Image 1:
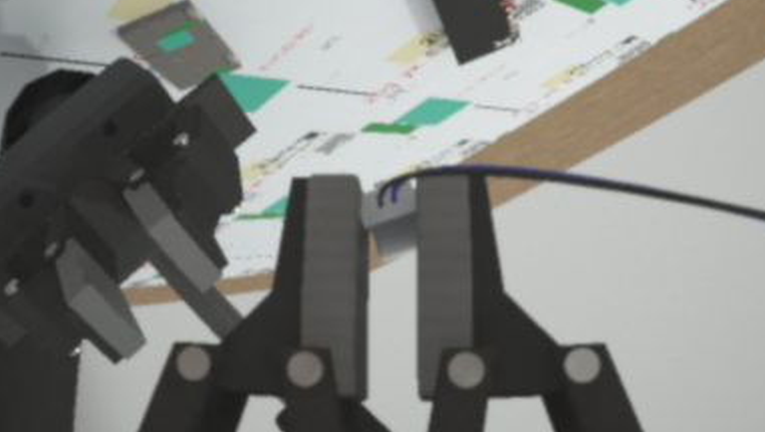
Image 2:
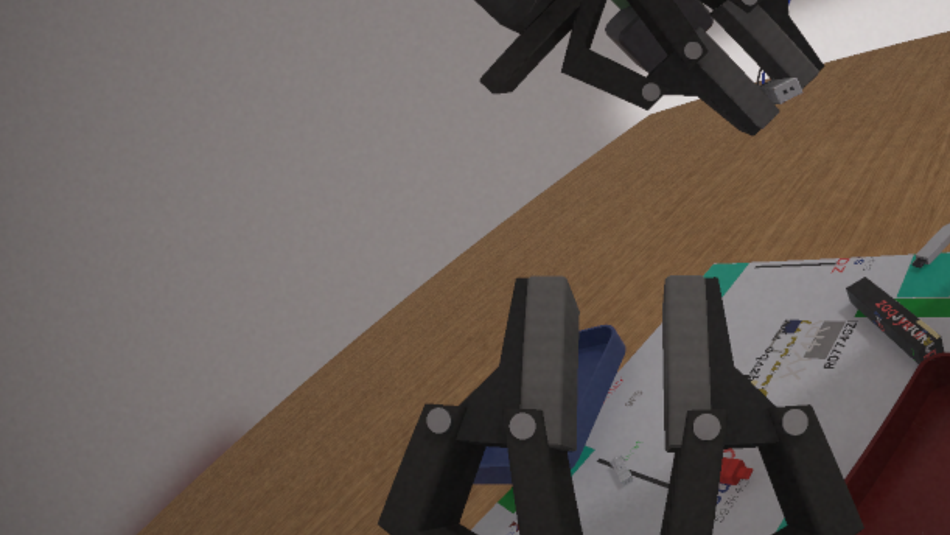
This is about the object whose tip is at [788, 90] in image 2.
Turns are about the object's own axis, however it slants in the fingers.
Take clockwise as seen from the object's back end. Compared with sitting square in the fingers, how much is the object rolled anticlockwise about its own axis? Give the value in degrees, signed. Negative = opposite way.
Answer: +18.6
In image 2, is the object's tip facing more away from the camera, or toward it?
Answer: toward
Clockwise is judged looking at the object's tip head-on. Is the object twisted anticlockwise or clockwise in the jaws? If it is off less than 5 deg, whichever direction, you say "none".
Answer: clockwise
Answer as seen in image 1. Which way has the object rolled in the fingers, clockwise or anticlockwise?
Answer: anticlockwise
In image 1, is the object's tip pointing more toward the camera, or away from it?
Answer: away
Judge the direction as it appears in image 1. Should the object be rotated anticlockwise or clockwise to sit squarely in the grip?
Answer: clockwise
